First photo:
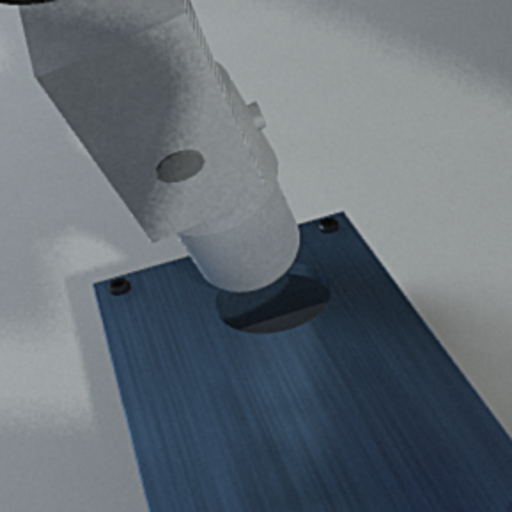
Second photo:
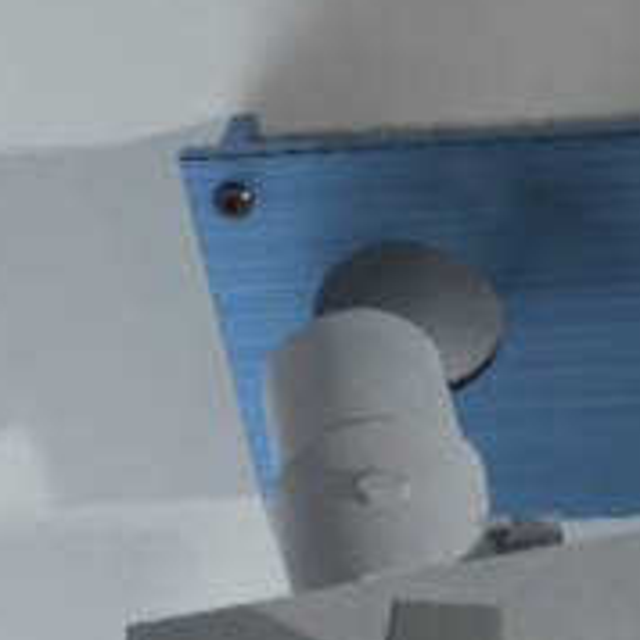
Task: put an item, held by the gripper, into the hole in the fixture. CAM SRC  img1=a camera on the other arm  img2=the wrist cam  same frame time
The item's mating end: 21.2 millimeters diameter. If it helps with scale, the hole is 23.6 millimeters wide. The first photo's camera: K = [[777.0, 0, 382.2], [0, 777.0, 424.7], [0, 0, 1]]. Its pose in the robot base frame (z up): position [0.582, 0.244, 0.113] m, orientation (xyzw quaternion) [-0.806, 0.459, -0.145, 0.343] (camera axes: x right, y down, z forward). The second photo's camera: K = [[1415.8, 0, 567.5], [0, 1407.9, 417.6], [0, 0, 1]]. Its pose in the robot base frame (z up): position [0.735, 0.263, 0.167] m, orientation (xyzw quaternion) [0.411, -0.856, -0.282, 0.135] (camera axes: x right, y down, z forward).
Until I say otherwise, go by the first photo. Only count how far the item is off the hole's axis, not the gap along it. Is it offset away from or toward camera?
Away
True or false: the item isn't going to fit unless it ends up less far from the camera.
True
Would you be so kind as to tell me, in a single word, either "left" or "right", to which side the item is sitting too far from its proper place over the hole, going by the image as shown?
left
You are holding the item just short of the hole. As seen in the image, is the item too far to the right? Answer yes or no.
No
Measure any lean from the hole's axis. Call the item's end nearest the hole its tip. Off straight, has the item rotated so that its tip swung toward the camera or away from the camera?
Away from the camera
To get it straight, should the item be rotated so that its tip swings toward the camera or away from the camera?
Toward the camera
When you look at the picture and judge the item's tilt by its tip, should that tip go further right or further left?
The tip should go further left.
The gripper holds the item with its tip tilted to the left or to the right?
The tip is tilted to the right.
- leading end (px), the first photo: (250, 249)
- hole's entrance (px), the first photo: (272, 296)
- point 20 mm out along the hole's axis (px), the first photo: (253, 208)
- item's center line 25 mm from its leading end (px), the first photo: (200, 158)
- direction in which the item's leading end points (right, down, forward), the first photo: [0.19, 0.42, 0.89]
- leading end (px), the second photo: (350, 371)
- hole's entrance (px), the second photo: (408, 324)
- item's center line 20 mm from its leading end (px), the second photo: (378, 497)
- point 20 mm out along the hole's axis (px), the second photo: (391, 419)
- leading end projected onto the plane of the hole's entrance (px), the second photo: (358, 336)
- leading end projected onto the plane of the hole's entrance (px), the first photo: (257, 281)
